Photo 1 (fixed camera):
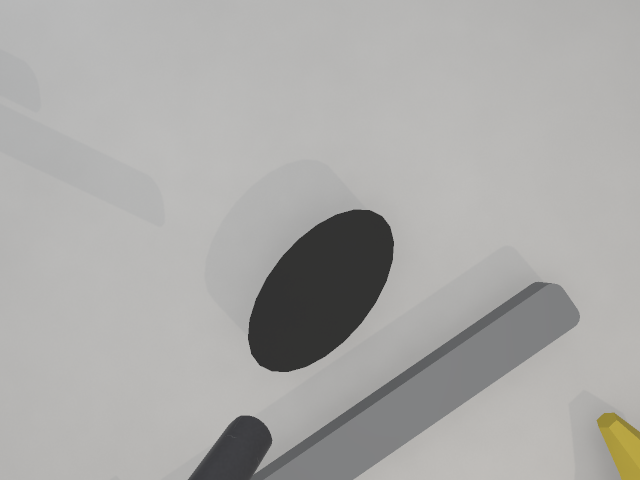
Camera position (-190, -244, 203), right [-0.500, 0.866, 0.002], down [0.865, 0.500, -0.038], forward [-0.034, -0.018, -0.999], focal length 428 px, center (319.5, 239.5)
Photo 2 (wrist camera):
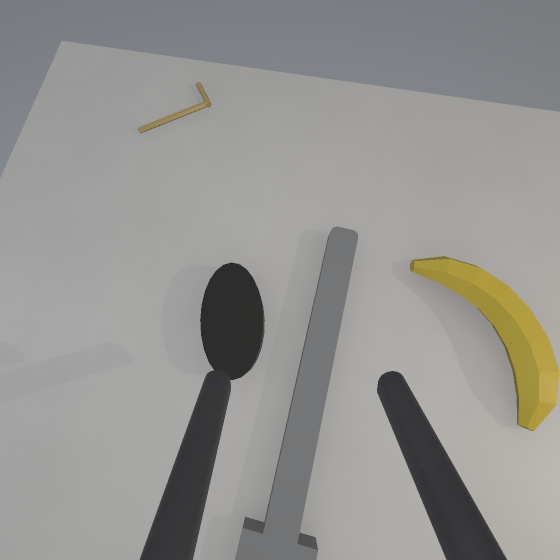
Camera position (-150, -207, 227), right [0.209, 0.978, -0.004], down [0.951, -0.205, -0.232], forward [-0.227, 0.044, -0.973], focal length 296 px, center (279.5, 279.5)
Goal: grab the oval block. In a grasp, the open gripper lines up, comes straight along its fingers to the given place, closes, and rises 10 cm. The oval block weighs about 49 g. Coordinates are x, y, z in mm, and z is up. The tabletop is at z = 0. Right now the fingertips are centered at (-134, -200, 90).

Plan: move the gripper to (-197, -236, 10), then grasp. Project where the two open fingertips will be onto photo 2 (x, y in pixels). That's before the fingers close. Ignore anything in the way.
(187, 295) and (273, 295)

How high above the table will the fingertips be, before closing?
10 mm

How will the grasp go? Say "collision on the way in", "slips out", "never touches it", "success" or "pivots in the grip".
success
